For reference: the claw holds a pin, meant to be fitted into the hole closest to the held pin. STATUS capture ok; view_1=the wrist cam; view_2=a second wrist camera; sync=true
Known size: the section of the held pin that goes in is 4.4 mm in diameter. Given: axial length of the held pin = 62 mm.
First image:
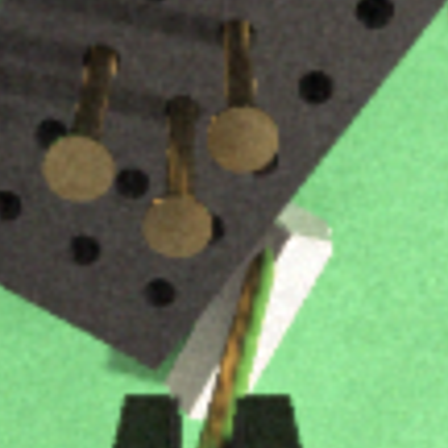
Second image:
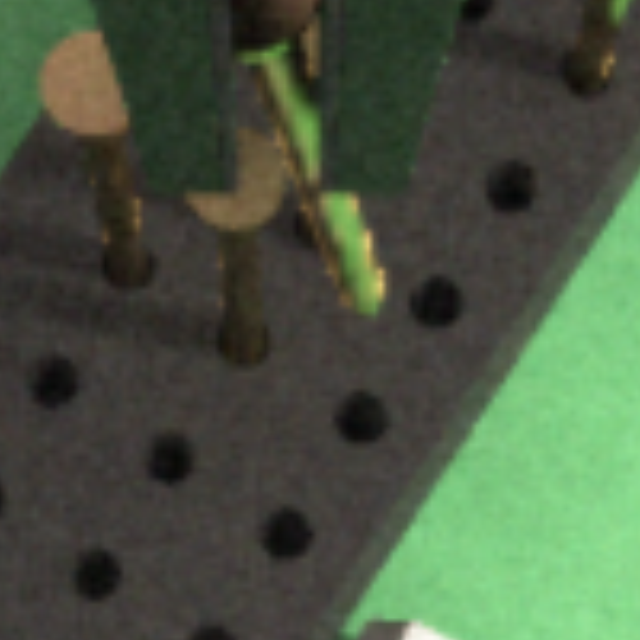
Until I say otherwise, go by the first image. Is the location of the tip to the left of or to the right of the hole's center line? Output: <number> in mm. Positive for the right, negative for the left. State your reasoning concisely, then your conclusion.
Tip at [267, 248], hole at [260, 160]
Gap along the axis ≈ 30.7 mm
Pushed straight in, it lands at [259, 160]
Its miss has a component of 0.8 px to the left
Scale that way ≈ 5.85 px/mm
Offset = 0.8 / 5.85 = 0.1 mm
Answer: -0.1
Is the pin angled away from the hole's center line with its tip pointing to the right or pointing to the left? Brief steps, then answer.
Tip at [267, 248]
30 mm back along its center line: [236, 364]
If it were straight, that would be at [277, 361]
The difference has a component of 40.5 px to the left
At about 7.76 px/mm, that's 40.5 / 7.76 = 5.2 mm
Its rear end leans asin(5.2 / 30) = 10° that way, so its tip points to the right
Answer: Right
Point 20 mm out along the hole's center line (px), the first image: [265, 214]
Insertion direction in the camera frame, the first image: [0.00, -0.48, 0.88]
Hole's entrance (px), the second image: [360, 418]
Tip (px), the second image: [370, 314]
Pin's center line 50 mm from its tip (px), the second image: [282, 70]
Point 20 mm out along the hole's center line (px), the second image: [367, 353]
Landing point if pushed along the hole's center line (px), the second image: [359, 419]
